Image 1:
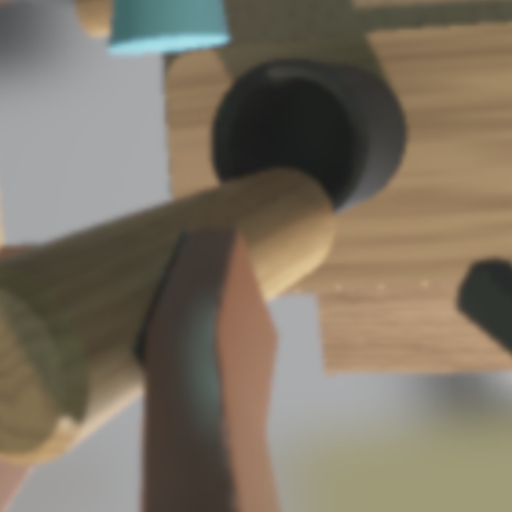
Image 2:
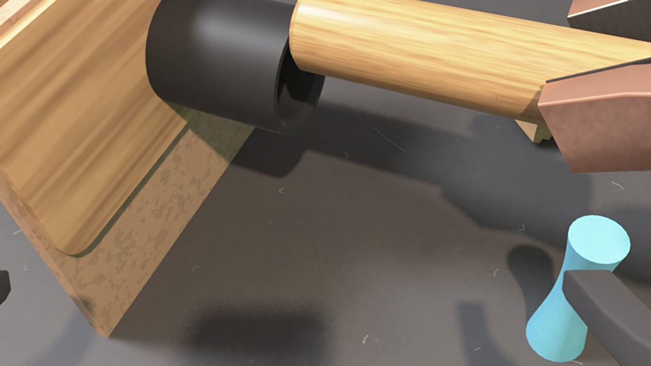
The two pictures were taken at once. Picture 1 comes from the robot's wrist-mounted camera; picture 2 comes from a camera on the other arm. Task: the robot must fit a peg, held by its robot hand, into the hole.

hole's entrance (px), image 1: [286, 143]
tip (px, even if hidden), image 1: [285, 221]
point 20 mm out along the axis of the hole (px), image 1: [253, 148]
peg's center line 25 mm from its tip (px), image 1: [244, 242]
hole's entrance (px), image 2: [303, 74]
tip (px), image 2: [305, 26]
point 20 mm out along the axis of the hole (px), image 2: [368, 90]
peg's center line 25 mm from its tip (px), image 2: [393, 44]
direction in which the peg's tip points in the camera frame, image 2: [-0.91, -0.26, 0.32]
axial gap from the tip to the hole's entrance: 2 mm
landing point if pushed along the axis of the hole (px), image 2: [299, 24]
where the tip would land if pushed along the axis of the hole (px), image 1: [288, 220]
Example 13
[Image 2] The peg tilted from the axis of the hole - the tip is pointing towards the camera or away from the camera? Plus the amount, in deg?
1° away
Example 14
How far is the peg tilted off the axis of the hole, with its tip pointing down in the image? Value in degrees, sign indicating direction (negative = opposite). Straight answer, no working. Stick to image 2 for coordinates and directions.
1
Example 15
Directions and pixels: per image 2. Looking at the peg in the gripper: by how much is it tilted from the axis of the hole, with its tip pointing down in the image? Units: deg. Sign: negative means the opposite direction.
1
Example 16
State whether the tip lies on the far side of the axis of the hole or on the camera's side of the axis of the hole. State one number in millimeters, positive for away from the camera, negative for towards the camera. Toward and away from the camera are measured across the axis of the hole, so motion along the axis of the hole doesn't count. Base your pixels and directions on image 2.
-10
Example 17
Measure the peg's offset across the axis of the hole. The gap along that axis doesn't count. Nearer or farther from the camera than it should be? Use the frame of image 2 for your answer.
nearer
